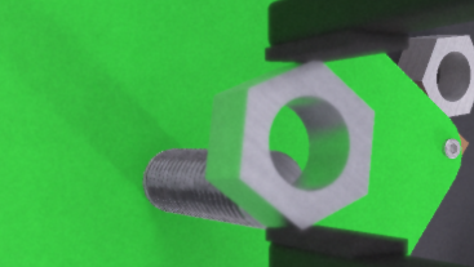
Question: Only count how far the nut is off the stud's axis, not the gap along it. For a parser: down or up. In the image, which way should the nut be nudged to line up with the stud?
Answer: down
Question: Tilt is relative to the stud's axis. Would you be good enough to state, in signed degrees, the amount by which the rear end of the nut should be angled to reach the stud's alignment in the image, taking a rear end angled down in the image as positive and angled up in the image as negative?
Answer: +2°
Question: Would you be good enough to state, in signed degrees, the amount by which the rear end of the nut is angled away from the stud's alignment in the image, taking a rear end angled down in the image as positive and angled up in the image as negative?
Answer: -2°
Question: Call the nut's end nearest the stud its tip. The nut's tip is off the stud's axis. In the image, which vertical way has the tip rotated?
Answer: Down
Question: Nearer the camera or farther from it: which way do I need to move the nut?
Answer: Farther from it.
